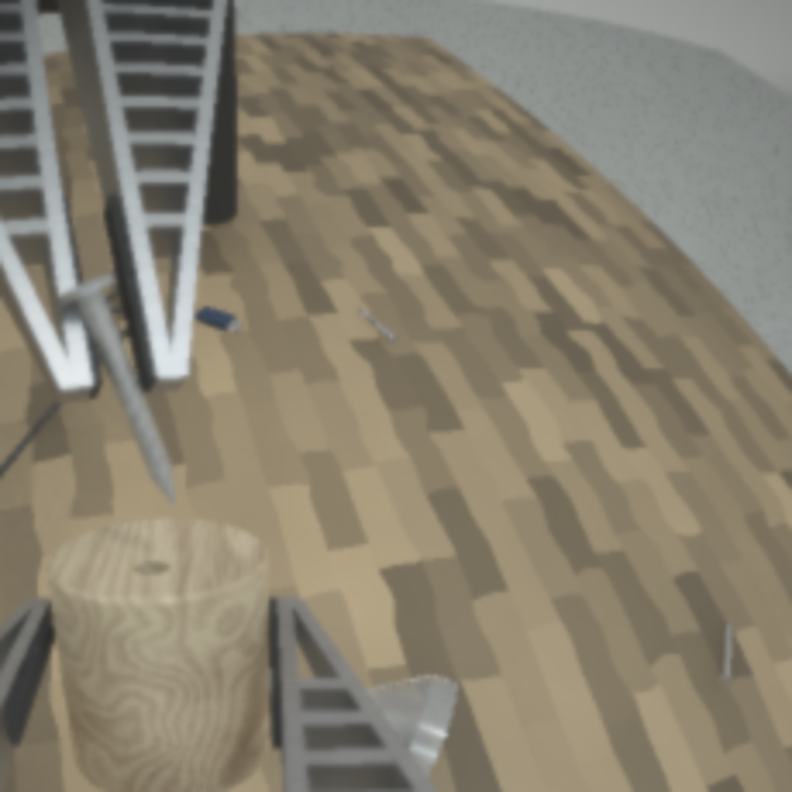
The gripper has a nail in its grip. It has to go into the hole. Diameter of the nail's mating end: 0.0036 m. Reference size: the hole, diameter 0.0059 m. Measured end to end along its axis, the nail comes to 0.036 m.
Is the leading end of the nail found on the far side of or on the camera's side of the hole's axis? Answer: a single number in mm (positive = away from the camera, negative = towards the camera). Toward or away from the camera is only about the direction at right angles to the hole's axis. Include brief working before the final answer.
Tip at (174, 504), hole at (151, 567)
Gap along the axis ≈ 11.4 mm
Pushed straight in, it lands at (178, 574)
Its miss has a component of 7.8 px towards the camera
Scale that way ≈ 2.41 px/mm
Offset = 7.8 / 2.41 = 3.2 mm
So: -3.2
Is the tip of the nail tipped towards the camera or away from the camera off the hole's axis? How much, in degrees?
6 deg away
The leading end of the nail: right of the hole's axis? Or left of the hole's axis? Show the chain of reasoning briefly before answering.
Tip at (174, 504), hole at (151, 567)
Gap along the axis ≈ 11.4 mm
Pushed straight in, it lands at (178, 574)
Its miss has a component of 25.9 px right
Scale that way ≈ 6.29 px/mm
Offset = 25.9 / 6.29 = 4.1 mm
So: right
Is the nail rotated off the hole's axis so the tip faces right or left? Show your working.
Tip at (174, 504)
30 mm back along its center line: (100, 321)
If it were straight, that would be at (167, 305)
The difference has a component of 67.7 px left
At about 7.2 px/mm, that's 67.7 / 7.2 = 9.4 mm
Its tail end leans asin(9.4 / 30) = 18° that way, so its tip points right
So: right
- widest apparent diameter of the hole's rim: 36 px
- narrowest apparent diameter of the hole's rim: 14 px
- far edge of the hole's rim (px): (151, 561)
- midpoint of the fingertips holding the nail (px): (122, 388)
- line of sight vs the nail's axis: 68 deg
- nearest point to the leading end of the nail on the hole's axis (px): (147, 500)
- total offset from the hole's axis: 5.2 mm
